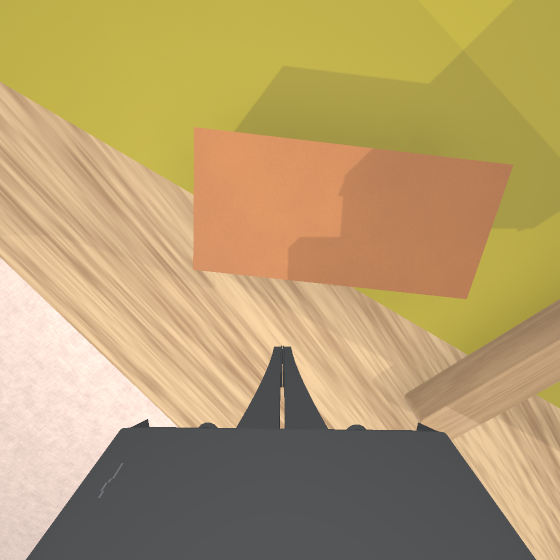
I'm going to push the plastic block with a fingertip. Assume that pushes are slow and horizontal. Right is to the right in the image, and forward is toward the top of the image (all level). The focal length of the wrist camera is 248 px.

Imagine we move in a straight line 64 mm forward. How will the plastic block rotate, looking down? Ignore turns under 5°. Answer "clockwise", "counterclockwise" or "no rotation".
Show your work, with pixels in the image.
The push goes from [282, 352] to [283, 218].
In the image, it goes mostly up.
The center of mass is at [333, 218]. Projected to the push's height, it's at [340, 220].
The push's line passes left of the center of mass.
Pushing up, left of the center of mass, turns it clockwise.
Answer: clockwise
